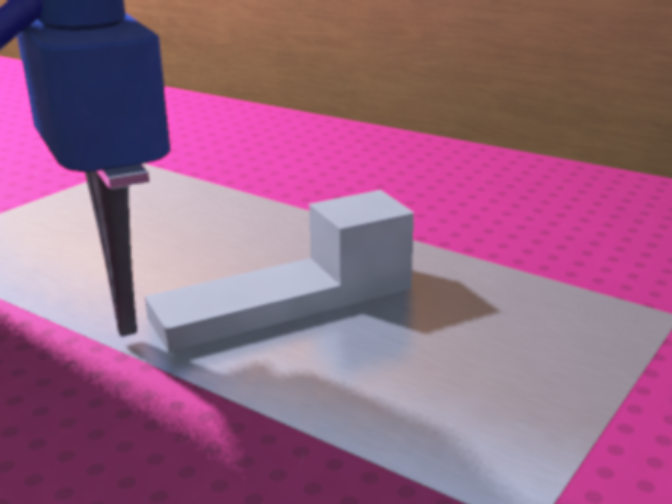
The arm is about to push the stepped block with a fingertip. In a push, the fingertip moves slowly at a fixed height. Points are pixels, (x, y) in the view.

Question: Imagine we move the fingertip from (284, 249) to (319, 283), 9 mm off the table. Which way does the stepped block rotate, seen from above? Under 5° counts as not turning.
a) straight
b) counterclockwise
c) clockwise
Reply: a
